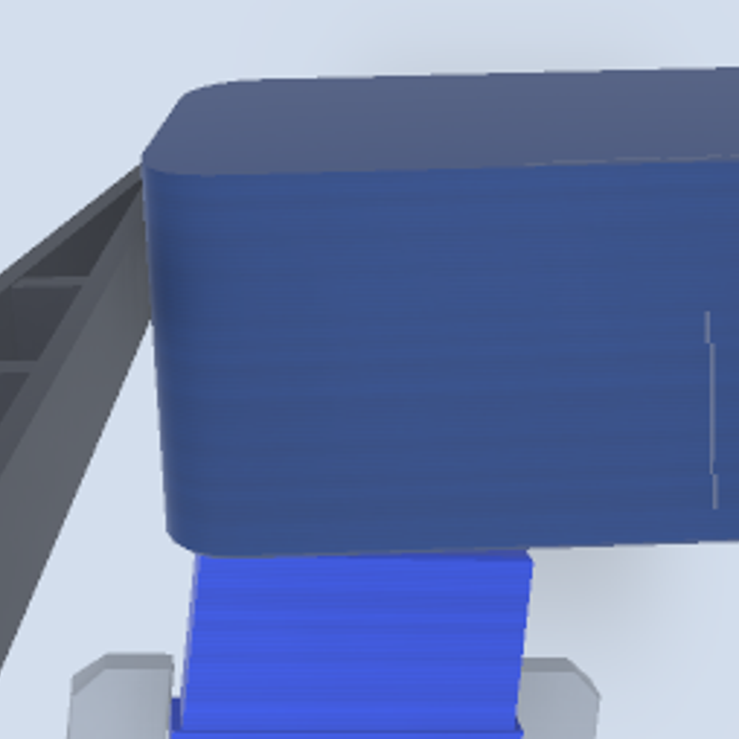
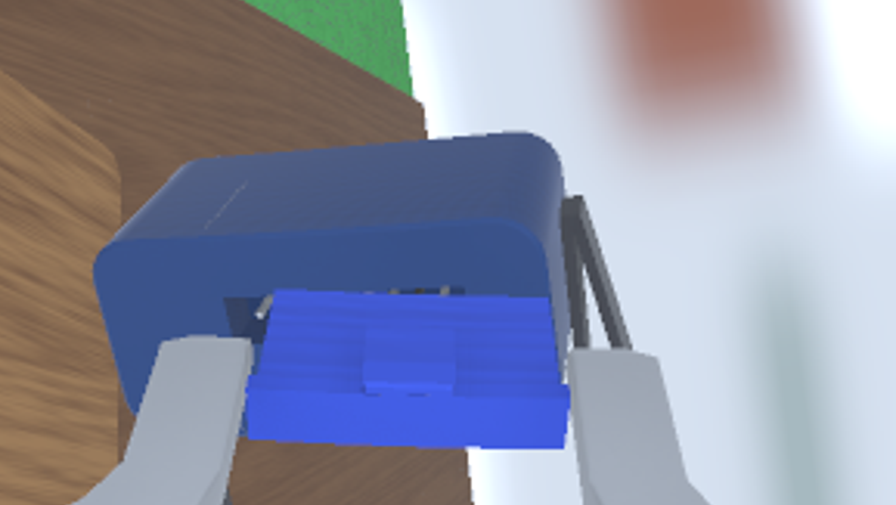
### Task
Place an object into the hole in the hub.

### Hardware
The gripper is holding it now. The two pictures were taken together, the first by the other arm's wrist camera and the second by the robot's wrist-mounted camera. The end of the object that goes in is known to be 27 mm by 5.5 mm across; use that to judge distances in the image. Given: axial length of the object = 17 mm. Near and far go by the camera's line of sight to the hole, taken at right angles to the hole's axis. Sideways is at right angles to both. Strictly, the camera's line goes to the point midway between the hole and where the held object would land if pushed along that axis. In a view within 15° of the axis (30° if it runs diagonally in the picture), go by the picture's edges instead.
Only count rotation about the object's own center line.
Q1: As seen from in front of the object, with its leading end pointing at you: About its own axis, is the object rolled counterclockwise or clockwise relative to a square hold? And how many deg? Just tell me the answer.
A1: 0.0 degrees
